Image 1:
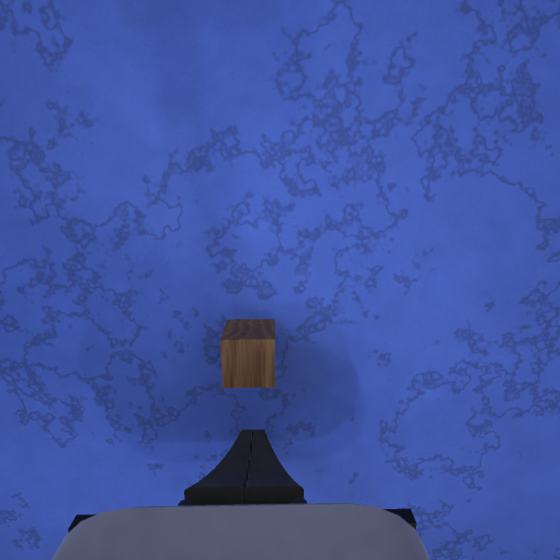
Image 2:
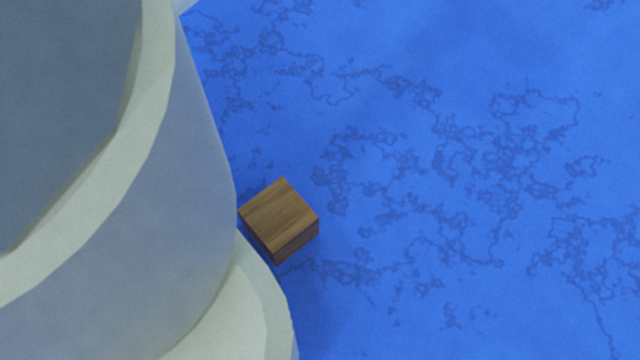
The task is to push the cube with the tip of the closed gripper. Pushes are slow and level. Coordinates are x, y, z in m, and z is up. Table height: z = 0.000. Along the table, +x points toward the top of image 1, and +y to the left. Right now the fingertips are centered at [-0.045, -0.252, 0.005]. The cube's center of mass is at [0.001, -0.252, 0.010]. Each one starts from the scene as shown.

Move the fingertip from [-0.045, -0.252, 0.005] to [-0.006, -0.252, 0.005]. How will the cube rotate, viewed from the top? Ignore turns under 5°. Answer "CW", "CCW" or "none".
none

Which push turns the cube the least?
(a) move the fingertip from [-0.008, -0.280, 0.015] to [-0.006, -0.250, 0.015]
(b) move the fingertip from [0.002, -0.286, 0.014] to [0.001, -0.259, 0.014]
(b)

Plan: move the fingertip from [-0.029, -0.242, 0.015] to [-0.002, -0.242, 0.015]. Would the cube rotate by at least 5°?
Yes

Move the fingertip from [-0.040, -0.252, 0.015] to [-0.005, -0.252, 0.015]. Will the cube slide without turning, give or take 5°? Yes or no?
Yes

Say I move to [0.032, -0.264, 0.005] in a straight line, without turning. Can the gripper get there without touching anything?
No

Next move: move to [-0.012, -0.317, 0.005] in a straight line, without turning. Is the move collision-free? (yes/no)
yes

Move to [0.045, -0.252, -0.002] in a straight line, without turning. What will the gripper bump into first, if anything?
The cube

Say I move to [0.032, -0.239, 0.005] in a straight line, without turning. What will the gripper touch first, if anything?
The cube
